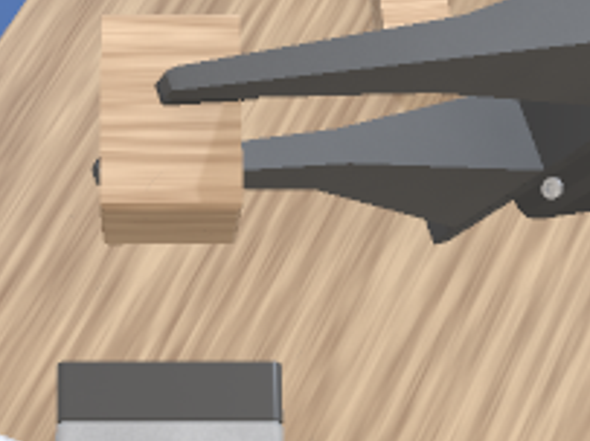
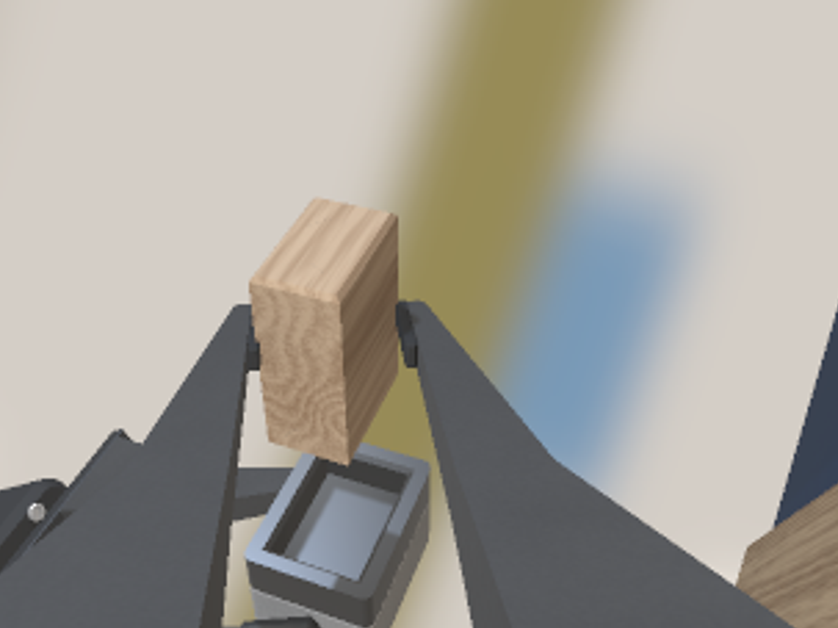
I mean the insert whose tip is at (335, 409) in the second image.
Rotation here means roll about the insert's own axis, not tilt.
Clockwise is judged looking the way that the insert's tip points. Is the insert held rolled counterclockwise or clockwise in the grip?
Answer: clockwise
